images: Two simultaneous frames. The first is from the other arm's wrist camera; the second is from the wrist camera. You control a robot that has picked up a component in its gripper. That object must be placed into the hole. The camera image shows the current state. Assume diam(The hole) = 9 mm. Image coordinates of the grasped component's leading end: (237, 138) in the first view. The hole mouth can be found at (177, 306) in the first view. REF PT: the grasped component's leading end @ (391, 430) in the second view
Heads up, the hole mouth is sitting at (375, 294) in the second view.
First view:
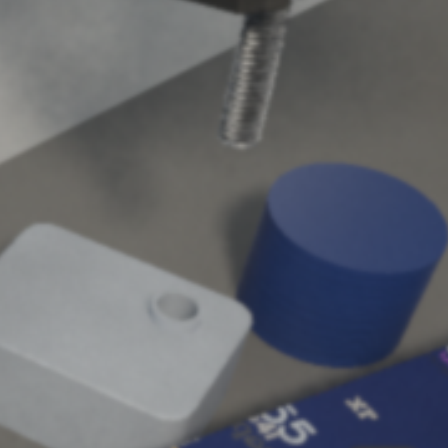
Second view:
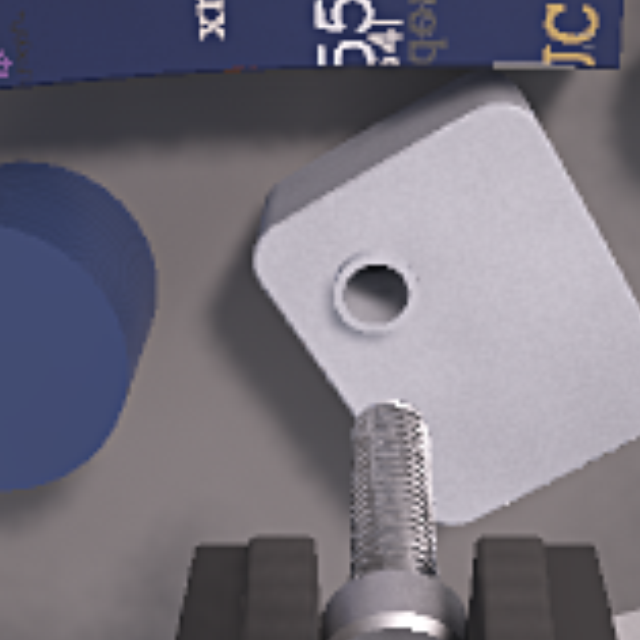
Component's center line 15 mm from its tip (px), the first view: (255, 61)
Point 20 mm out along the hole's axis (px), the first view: (200, 231)
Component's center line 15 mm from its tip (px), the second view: (392, 524)
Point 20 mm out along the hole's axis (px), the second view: (378, 357)
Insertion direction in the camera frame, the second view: [-0.04, -0.59, 0.80]
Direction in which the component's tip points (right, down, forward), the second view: [-0.02, -0.68, 0.74]
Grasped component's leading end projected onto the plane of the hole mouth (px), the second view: (381, 273)
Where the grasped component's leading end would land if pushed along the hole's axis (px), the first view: (183, 316)
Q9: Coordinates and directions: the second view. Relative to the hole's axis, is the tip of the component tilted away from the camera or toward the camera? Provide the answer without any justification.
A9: Toward
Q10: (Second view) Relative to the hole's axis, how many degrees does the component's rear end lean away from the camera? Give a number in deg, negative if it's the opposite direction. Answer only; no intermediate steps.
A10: 6
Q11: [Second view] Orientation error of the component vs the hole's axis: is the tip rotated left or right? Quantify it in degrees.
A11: 1 degree right
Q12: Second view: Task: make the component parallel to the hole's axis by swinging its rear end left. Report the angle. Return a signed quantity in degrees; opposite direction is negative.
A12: -1
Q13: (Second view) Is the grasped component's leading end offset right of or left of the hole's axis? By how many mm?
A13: 0.9 mm right
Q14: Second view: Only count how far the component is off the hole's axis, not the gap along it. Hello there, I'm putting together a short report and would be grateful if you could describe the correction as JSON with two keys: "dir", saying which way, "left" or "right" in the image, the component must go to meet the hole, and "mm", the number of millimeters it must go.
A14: {"dir": "left", "mm": 0.9}
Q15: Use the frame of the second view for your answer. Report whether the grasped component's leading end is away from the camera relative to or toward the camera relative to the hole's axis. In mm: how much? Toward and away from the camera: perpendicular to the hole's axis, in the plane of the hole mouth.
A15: 3.1 mm toward
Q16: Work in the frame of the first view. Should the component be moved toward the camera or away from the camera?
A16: away from the camera
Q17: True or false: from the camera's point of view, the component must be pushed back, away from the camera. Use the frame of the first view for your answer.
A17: True
